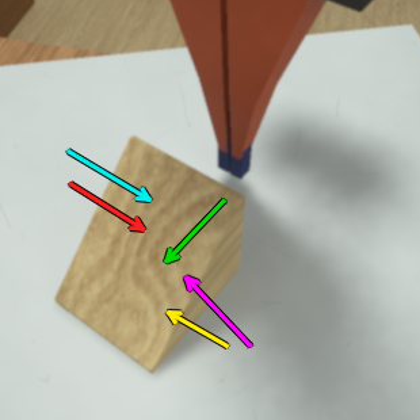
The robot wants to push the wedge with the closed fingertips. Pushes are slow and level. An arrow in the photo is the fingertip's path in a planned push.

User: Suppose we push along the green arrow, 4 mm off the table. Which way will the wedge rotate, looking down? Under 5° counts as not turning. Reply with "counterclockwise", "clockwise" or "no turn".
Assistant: no turn
